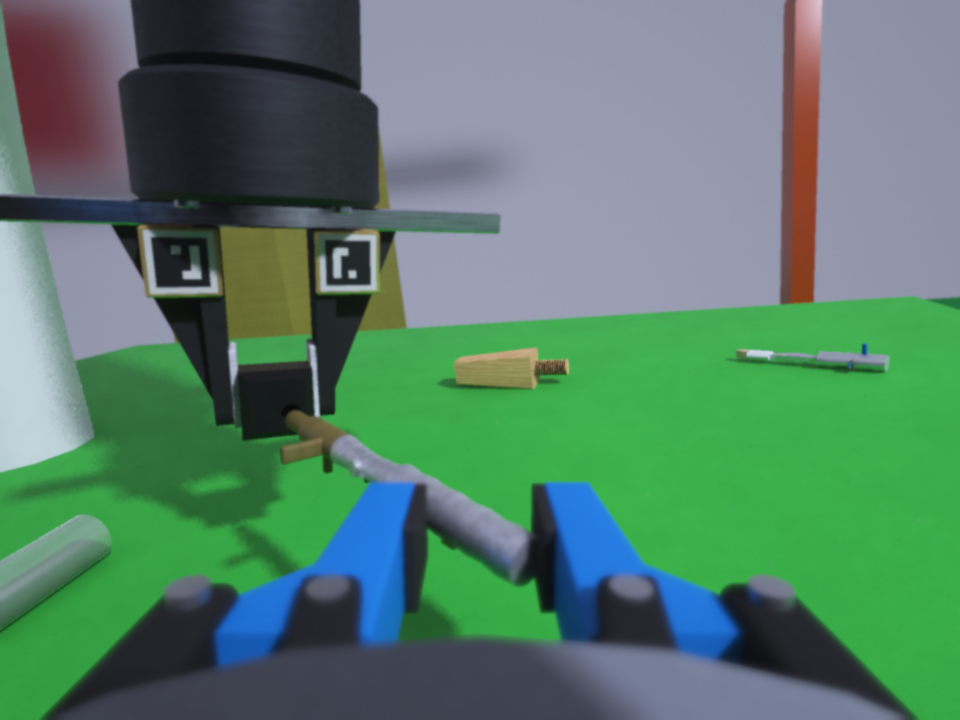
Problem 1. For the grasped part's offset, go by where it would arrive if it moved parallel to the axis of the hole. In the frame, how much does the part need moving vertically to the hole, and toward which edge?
1 mm, toward the bottom edge
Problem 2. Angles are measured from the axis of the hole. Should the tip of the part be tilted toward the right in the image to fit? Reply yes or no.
yes
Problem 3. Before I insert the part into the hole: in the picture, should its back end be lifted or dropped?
Lifted
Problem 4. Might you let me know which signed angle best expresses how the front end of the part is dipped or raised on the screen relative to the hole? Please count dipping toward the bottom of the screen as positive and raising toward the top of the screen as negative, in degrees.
-5°
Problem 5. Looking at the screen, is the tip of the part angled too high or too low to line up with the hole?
Too high
